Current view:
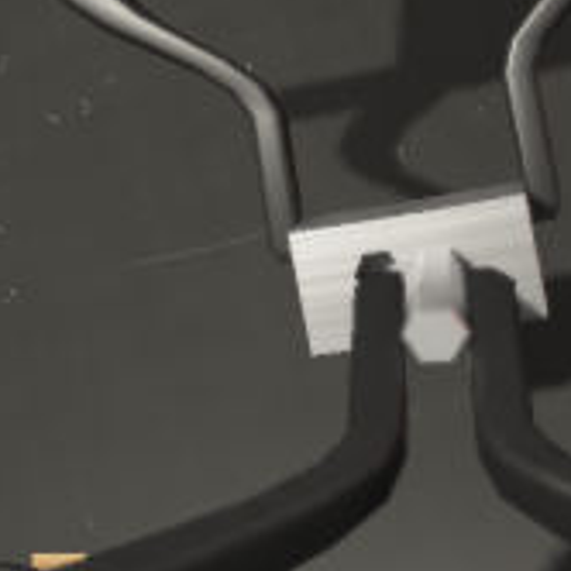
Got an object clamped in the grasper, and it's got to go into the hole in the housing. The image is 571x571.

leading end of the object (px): (436, 266)
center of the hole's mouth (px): (378, 273)
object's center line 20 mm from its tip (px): (436, 298)
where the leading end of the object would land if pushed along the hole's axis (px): (436, 265)
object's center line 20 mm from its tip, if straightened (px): (427, 299)

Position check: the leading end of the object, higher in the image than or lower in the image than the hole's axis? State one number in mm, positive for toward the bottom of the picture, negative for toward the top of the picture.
-1

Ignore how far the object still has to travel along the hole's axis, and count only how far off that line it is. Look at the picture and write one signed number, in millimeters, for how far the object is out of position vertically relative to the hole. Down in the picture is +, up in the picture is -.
-1 mm

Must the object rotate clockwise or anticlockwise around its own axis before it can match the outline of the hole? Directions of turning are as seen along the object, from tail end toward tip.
anticlockwise

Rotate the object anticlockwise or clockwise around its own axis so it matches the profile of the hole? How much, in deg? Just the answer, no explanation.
8 degrees anticlockwise

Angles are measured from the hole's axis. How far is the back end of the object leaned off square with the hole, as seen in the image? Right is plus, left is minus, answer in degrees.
2°

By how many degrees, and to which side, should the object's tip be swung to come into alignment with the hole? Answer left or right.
2 degrees, right
